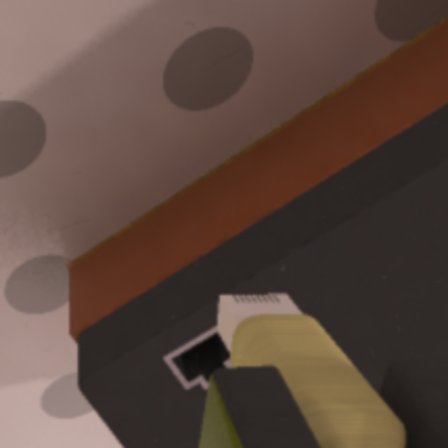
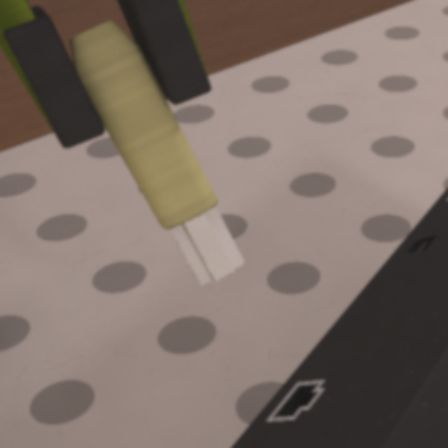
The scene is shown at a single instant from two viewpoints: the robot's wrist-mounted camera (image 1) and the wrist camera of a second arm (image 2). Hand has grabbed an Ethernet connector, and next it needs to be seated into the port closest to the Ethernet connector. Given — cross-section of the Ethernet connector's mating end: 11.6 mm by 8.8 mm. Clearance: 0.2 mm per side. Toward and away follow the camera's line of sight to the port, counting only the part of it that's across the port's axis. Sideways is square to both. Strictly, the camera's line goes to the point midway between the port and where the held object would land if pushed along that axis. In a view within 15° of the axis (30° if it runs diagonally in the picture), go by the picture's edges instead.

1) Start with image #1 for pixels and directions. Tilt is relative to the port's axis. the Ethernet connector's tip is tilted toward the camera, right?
yes
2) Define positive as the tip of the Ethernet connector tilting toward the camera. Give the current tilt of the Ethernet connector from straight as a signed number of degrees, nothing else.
2
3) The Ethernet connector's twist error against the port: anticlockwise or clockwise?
The twist error is clockwise.
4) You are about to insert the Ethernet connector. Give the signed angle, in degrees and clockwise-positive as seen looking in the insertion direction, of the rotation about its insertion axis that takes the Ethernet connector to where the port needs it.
-36°
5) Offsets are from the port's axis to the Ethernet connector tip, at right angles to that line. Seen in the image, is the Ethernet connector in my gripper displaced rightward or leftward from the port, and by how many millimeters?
Rightward, 11 mm
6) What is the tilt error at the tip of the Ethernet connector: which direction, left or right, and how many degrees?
Left, 4°
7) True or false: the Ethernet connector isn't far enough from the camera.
True
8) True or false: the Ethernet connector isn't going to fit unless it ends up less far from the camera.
False
